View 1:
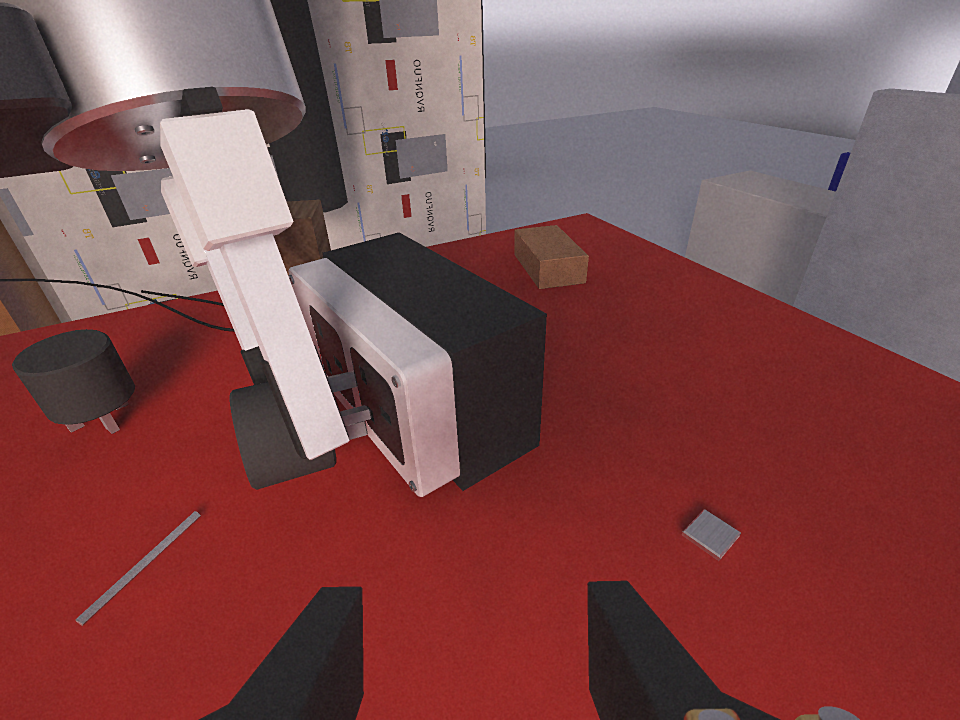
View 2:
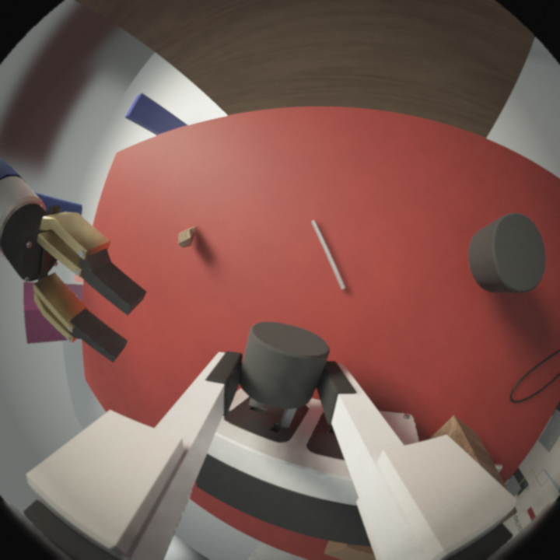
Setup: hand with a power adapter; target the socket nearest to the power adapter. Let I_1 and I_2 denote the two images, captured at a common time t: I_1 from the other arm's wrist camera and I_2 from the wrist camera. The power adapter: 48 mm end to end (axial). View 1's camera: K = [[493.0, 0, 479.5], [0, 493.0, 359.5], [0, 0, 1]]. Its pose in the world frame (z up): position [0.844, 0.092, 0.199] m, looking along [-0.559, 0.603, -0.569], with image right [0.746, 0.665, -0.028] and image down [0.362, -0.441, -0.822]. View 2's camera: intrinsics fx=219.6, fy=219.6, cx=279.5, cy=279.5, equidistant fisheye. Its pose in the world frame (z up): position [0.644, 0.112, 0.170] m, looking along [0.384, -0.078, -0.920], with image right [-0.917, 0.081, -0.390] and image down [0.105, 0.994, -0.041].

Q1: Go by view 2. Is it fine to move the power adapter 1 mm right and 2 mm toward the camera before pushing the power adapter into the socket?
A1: No. That move goes the wrong way. Tilt the power adapter's rear end 9° left and 7° away from the camera, pivoting on its tip. Turn it 23° clockwise, as seen from its rear end. Move the power adapter 1 mm right and 2 mm away from the camera. Then guide it straight in.
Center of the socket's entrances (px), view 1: [377, 406]
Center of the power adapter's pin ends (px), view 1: [365, 407]
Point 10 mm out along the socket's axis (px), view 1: [355, 416]
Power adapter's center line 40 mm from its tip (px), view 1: [263, 434]
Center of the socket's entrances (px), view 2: [269, 413]
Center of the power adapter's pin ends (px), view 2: [268, 408]
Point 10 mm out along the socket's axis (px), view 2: [270, 399]
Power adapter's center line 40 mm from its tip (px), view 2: [287, 349]
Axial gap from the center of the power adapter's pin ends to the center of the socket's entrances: 5 mm
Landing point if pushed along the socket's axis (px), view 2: [267, 414]
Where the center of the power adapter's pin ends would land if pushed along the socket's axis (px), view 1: [376, 402]
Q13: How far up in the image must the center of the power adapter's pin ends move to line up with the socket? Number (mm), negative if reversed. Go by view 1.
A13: -2
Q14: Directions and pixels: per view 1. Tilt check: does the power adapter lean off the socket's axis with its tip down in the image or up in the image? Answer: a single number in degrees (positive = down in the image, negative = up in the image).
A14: 10
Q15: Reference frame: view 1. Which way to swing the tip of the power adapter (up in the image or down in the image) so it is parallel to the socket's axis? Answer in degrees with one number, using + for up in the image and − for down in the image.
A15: 10
